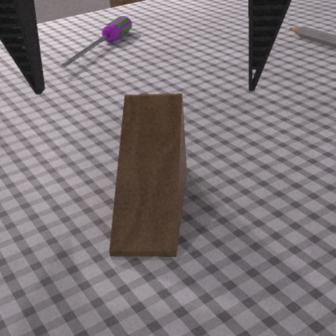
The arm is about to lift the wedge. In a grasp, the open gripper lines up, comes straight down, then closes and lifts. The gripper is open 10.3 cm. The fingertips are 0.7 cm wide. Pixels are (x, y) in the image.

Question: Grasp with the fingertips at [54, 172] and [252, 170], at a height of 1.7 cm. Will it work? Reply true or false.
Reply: true
